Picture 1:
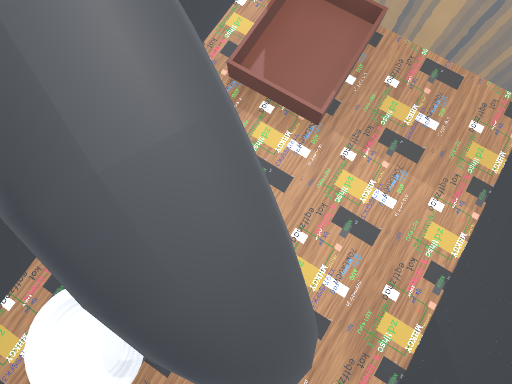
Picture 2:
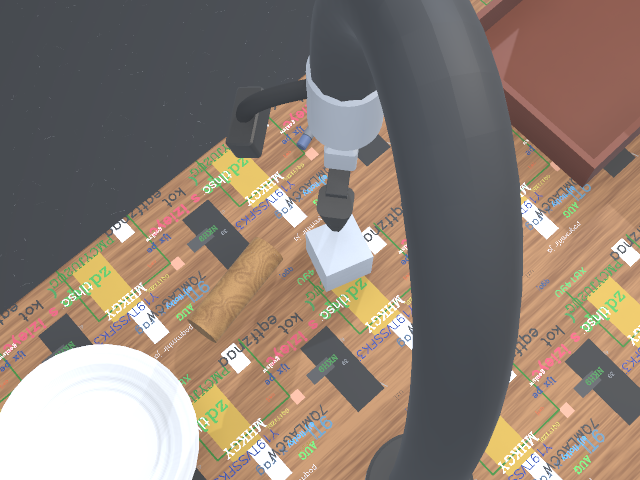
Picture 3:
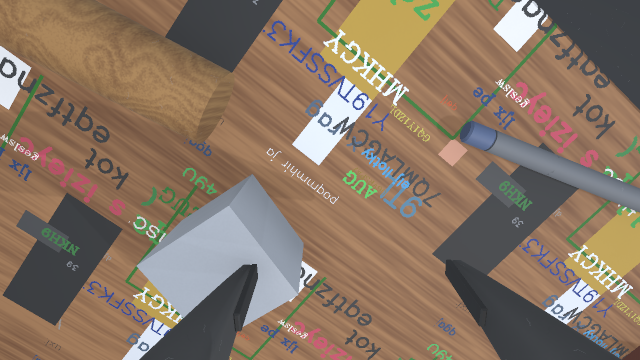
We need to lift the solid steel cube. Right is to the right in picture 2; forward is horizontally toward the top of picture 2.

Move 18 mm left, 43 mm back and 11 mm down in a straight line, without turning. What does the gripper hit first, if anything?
The solid steel cube
